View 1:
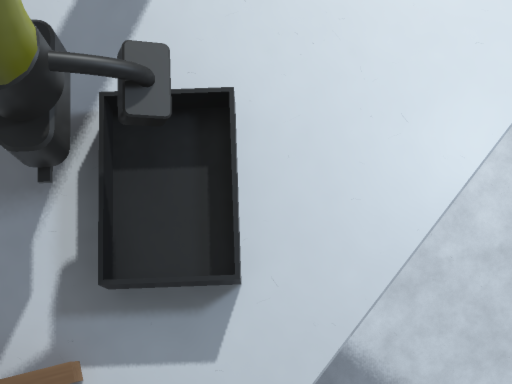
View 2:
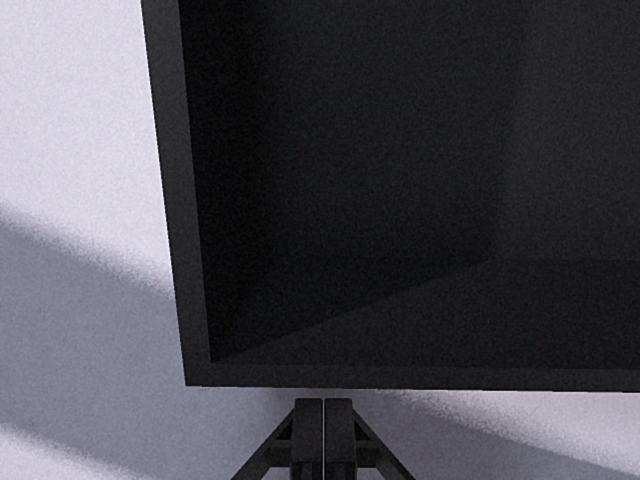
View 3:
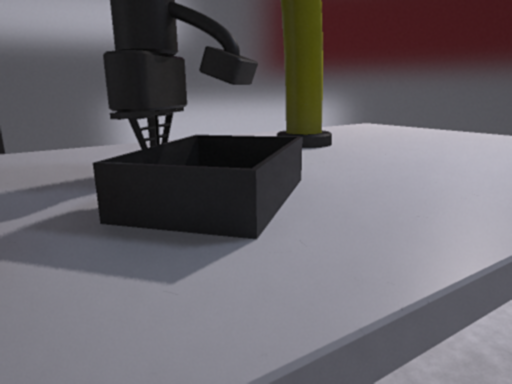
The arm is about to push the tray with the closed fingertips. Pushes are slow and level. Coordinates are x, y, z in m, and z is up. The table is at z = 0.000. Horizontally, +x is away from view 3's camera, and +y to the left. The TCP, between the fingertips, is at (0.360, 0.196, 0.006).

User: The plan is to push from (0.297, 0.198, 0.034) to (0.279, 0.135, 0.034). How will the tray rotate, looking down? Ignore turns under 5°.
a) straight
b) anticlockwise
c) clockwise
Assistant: a
